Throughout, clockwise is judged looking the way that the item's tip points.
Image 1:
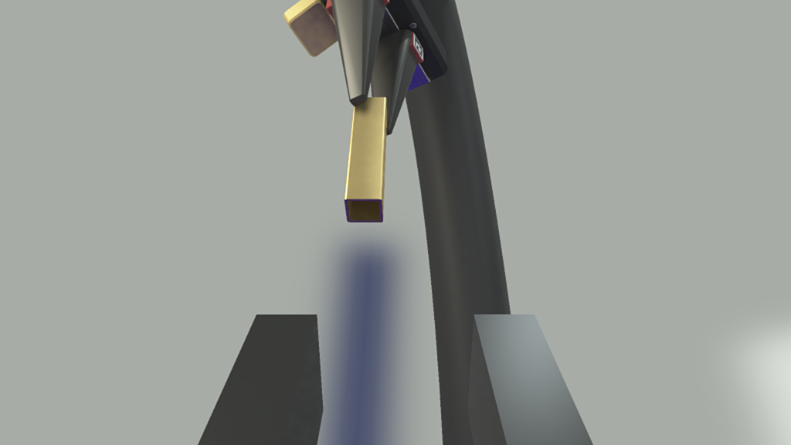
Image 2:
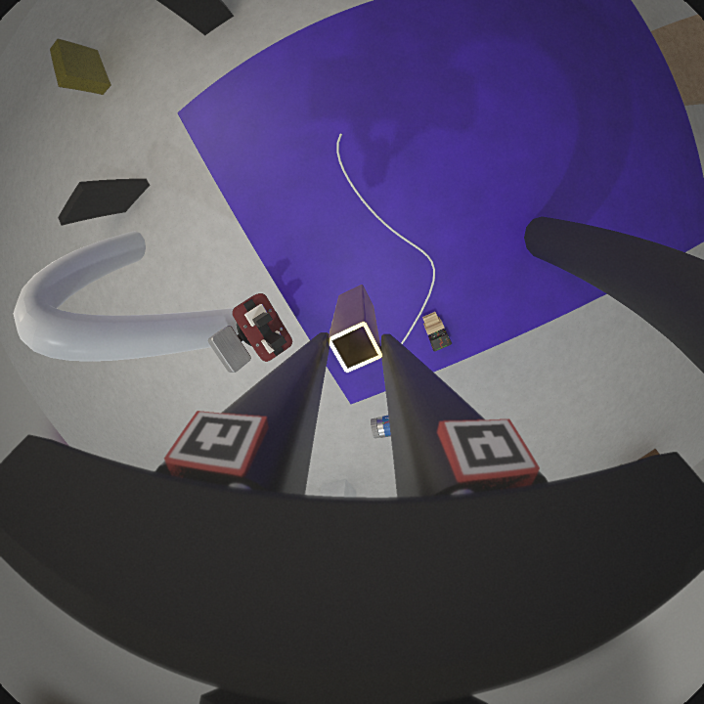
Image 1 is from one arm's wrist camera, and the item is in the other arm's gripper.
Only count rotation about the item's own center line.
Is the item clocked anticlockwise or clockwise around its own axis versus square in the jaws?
anticlockwise
